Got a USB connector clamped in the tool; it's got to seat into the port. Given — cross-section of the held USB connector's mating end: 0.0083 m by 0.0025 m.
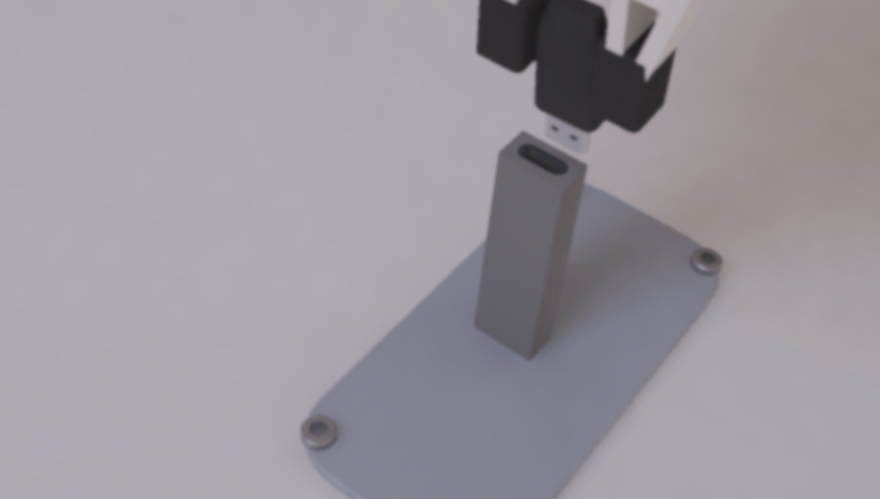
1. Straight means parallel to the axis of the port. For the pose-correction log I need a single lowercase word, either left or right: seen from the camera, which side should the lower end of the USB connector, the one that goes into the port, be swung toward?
left
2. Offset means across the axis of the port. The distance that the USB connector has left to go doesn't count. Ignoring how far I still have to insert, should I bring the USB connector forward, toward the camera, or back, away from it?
I should bring it back.
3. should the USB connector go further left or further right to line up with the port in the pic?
further left
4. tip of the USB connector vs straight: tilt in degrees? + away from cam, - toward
+5°
